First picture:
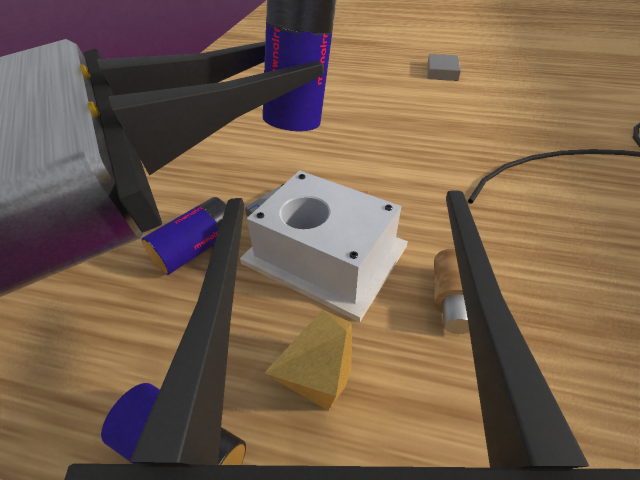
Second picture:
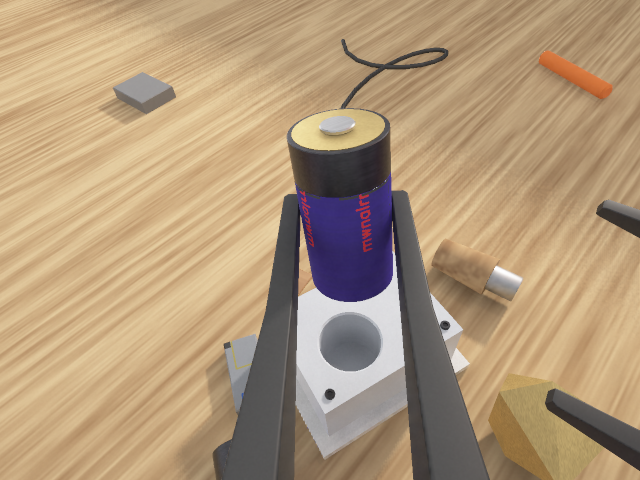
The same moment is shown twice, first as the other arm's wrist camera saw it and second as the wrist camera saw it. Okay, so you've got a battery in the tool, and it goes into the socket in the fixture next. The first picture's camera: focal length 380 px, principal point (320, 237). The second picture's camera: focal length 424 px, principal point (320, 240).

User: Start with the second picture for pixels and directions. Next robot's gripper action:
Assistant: Swing the battery's rear end 4° right and 11° toward the camera, pivoting on its tip. Move the battery 1 mm left and 5 mm away from the camera. Then push it straight in.
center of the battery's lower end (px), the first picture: (291, 120)
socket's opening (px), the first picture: (304, 211)
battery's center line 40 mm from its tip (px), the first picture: (300, 19)
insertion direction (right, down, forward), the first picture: [0.01, 0.71, 0.70]
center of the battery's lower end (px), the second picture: (352, 273)
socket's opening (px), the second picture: (349, 340)
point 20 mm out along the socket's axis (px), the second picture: (349, 317)
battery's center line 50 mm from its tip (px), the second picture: (337, 128)
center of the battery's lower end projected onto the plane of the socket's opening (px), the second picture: (353, 350)
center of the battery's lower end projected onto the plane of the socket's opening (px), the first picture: (298, 215)
